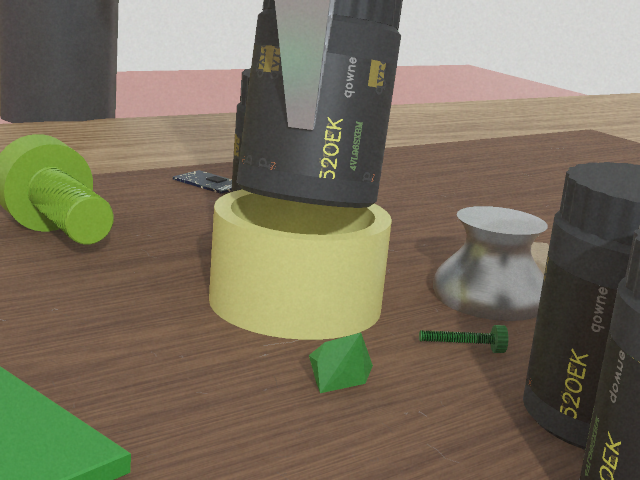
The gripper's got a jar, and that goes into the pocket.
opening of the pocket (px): [303, 211]
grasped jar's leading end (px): [306, 196]
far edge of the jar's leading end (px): [306, 190]
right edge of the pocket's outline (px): [375, 217]
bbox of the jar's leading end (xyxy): [241, 186, 369, 207]
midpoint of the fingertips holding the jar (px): [322, 100]
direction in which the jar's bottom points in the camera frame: [-0.14, 0.98, 0.14]
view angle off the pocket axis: 73°
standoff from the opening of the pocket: 6 mm
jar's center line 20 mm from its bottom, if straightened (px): [310, 142]
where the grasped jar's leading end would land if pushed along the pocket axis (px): [304, 211]
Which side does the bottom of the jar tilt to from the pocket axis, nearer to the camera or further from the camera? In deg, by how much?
11° nearer
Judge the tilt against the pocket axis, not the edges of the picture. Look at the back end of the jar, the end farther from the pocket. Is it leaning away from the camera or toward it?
Away
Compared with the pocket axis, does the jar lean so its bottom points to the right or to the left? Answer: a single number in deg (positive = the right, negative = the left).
-3
